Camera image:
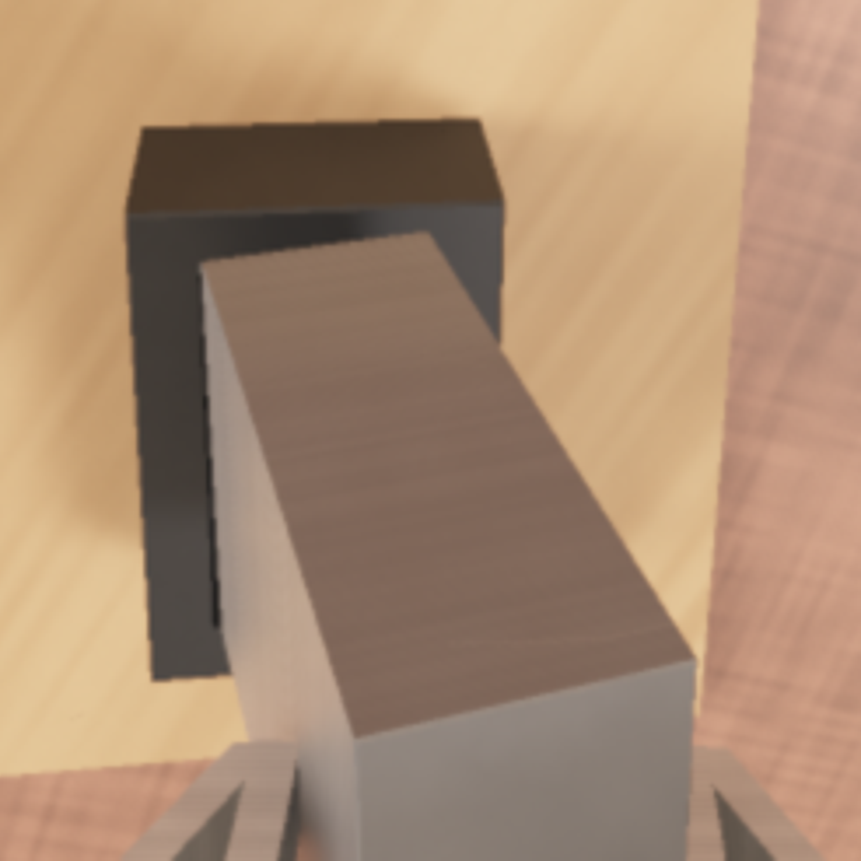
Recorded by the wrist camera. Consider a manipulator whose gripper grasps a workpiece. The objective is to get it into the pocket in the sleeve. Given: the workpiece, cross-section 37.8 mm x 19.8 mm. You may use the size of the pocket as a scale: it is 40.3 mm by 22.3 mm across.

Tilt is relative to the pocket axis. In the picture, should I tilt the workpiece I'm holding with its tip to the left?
No

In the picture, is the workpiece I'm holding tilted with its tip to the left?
Yes

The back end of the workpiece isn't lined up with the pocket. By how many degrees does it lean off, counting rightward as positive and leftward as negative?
+10°

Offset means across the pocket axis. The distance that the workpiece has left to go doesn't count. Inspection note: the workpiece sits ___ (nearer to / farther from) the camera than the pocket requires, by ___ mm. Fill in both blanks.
Nearer to, 9 mm

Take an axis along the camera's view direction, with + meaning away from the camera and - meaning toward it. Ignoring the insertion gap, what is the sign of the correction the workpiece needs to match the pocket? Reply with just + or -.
+

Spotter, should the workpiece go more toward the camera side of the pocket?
No
